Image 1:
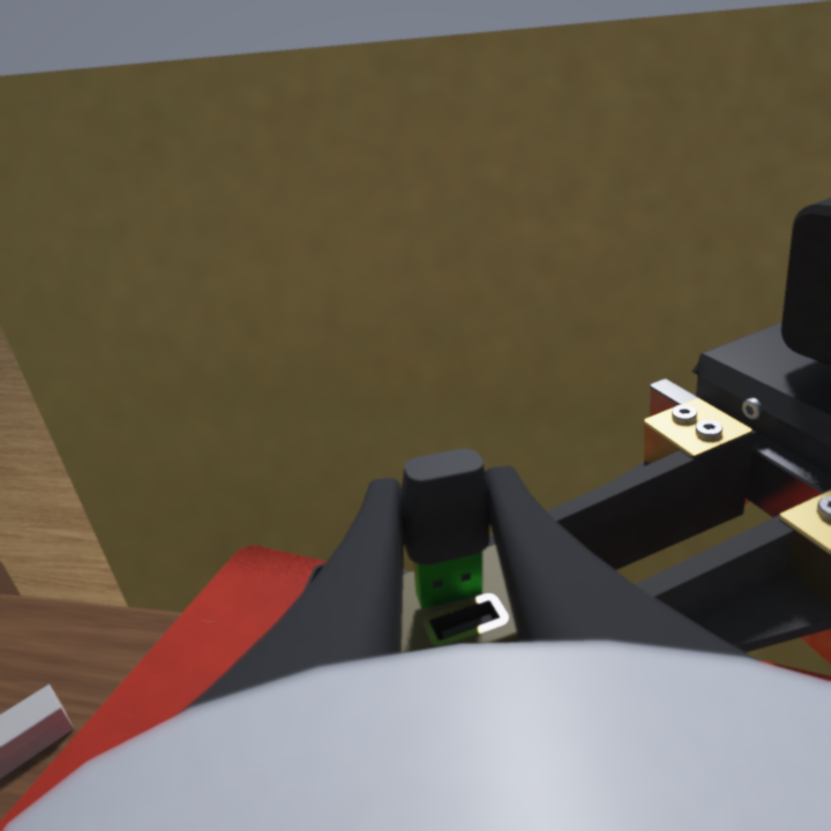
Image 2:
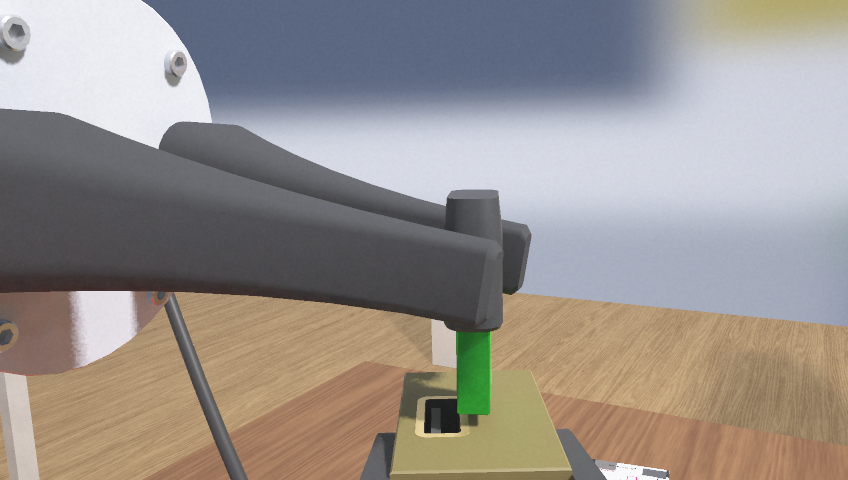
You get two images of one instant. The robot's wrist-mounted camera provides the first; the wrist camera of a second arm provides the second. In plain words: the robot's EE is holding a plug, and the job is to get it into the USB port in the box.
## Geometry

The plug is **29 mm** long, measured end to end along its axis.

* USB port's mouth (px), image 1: x=465, y=619
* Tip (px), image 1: x=449, y=594
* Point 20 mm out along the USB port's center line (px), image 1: x=459, y=537
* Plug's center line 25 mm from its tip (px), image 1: x=444, y=486
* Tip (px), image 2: x=475, y=397
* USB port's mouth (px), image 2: x=442, y=415
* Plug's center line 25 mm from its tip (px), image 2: x=473, y=226
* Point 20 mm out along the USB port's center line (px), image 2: x=437, y=277
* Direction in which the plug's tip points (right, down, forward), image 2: [0.02, 0.99, 0.17]
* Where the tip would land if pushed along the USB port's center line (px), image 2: x=475, y=411
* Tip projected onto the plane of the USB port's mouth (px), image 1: x=449, y=602
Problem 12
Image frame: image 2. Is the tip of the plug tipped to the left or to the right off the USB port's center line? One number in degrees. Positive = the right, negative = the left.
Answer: -1
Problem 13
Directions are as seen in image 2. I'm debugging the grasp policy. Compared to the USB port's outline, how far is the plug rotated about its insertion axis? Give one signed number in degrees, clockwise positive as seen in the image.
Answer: 5°
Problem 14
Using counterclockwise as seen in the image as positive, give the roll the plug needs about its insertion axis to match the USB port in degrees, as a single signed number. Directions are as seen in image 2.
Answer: 5
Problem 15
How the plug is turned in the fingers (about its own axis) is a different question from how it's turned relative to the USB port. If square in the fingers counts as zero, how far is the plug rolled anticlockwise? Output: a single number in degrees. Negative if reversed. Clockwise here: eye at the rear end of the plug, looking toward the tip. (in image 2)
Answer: 13
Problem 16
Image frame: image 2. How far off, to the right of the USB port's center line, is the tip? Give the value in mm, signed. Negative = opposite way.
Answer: 5
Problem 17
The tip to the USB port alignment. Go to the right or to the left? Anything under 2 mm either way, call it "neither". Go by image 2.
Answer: Left
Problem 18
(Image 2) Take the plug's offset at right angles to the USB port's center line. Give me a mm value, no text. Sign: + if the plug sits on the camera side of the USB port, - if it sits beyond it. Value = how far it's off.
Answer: -1
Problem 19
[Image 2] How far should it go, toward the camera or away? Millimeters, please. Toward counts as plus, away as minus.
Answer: +1 mm
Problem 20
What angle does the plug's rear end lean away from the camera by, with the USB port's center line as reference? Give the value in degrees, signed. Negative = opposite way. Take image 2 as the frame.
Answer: -2
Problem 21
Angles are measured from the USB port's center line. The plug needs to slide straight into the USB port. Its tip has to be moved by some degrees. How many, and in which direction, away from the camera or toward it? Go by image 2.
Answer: 2 degrees, toward the camera.
